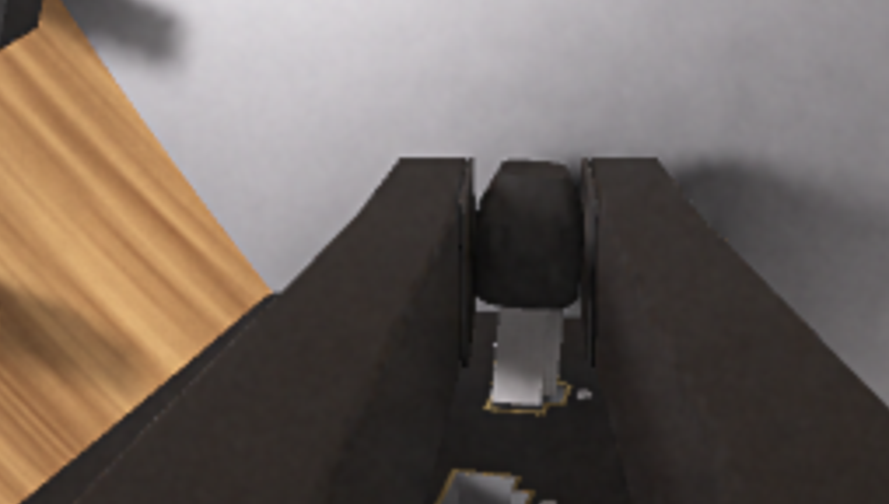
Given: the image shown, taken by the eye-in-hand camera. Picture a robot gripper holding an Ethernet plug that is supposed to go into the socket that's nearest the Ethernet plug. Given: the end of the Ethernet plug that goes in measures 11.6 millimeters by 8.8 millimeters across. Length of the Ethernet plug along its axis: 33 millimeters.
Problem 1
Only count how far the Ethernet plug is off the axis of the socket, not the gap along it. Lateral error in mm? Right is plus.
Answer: -1.0 mm
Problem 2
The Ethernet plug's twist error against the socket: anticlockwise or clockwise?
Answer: The twist error is anticlockwise.
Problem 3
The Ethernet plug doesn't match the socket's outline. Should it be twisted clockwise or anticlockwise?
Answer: clockwise
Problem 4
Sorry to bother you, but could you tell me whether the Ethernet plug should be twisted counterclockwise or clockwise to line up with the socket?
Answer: Clockwise
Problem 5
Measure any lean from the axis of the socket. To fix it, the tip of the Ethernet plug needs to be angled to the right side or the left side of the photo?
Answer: It needs to be angled to the right side.
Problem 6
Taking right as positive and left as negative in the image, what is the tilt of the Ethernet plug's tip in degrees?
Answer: -5°
